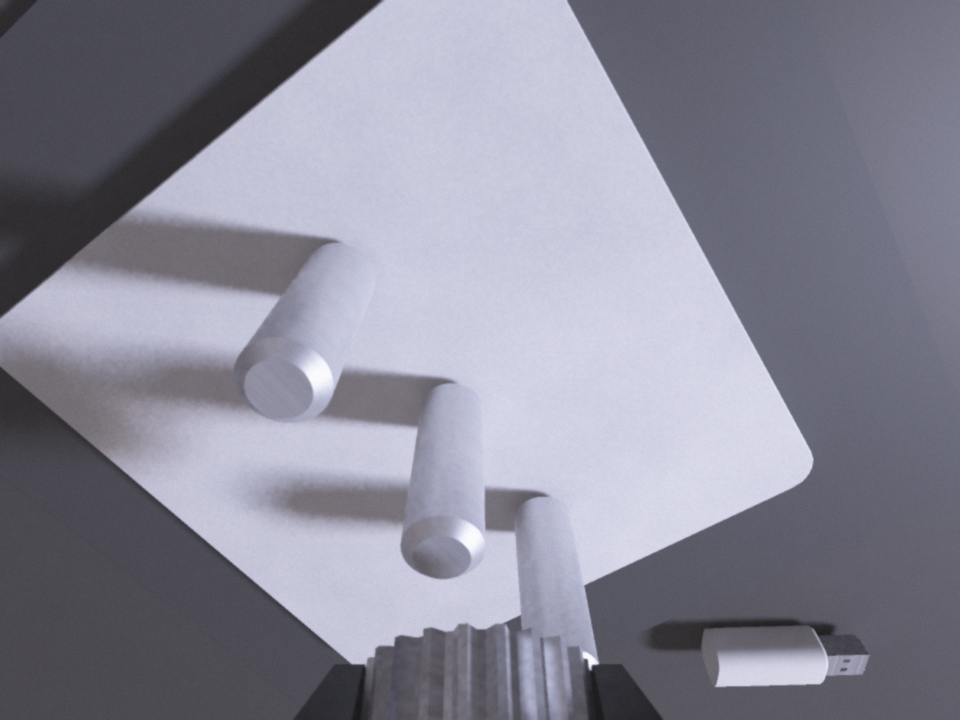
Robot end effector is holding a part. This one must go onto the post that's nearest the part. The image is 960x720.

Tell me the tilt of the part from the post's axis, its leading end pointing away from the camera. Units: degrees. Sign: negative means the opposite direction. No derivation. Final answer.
-17.2

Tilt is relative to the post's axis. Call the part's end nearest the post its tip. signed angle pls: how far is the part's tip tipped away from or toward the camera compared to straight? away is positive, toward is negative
-17.2°

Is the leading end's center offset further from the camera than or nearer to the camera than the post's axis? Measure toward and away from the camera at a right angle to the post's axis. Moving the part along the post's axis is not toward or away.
further

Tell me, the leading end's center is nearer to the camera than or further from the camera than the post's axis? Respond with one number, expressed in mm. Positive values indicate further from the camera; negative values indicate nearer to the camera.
6.4

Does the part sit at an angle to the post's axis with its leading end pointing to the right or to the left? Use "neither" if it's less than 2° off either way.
neither
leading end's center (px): (477, 668)
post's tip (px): (442, 558)
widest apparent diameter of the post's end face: 59 px
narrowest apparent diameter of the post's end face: 43 px
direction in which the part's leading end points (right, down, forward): [-0.01, -0.71, 0.71]
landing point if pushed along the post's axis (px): (477, 590)
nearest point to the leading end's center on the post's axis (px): (436, 634)
